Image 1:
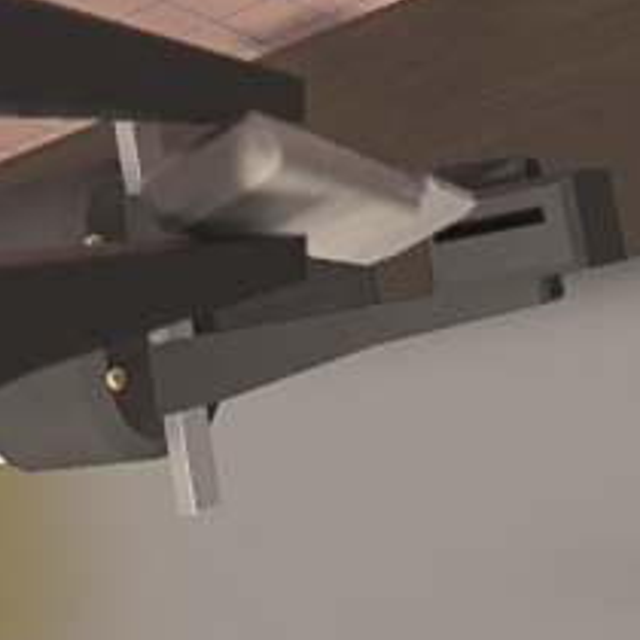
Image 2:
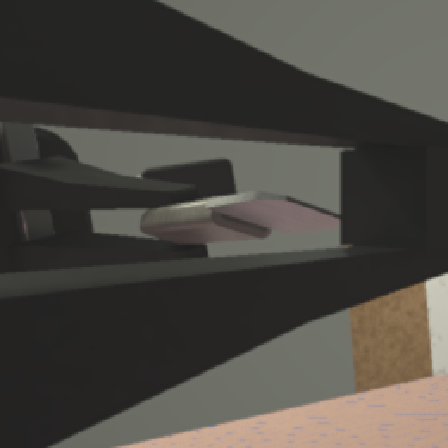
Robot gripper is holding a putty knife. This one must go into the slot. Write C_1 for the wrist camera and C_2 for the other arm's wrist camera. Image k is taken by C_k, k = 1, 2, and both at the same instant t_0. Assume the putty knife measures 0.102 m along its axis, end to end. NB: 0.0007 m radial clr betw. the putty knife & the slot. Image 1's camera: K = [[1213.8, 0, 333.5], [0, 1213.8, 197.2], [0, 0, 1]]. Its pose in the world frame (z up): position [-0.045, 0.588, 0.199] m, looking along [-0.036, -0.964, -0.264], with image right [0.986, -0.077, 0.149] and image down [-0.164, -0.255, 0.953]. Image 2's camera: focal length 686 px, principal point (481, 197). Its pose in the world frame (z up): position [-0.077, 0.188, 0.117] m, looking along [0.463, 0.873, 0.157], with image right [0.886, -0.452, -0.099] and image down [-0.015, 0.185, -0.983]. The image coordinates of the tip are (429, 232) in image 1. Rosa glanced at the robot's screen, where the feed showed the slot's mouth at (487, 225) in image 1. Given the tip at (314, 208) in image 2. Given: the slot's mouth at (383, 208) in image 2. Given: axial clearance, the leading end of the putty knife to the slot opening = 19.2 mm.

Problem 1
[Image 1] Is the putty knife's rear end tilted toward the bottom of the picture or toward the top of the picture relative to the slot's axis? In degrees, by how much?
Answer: 6° up
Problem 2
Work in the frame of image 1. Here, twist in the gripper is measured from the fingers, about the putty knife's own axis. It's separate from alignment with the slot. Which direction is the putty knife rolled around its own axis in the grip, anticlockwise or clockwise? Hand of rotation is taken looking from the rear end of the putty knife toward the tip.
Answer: Anticlockwise
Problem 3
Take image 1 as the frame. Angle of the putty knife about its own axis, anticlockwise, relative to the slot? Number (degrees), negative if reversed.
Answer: 19
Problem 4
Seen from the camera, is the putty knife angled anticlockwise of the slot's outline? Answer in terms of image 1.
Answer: Yes
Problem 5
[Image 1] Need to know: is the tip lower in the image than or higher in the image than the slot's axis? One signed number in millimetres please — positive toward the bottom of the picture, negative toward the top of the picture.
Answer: 0.2
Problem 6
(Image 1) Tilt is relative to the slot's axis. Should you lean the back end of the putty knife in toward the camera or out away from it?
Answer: away
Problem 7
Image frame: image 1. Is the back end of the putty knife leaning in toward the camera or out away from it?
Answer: toward
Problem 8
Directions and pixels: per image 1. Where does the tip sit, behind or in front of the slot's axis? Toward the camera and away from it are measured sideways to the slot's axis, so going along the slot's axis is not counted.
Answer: Behind
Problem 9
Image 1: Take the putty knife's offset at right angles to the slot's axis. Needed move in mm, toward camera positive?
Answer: 3.5 mm
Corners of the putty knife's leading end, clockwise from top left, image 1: (393, 249), (462, 209), (465, 215), (396, 254)
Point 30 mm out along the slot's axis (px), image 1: (419, 232)
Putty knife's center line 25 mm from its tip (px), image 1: (392, 222)
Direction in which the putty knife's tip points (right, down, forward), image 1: [0.34, 0.10, 0.94]
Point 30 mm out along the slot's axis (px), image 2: (295, 207)
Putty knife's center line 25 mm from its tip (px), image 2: (267, 214)
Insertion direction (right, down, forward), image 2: [0.84, 0.00, -0.54]
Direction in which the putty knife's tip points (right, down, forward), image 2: [0.69, -0.08, -0.72]
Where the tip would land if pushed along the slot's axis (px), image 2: (373, 208)
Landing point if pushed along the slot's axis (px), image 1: (471, 227)
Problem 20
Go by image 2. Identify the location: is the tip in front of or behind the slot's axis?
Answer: In front
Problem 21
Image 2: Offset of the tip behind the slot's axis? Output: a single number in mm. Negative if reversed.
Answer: -3.5
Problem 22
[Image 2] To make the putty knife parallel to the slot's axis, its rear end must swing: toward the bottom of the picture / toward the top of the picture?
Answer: Up
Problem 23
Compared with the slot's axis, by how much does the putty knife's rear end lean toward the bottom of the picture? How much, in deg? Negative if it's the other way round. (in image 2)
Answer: 4
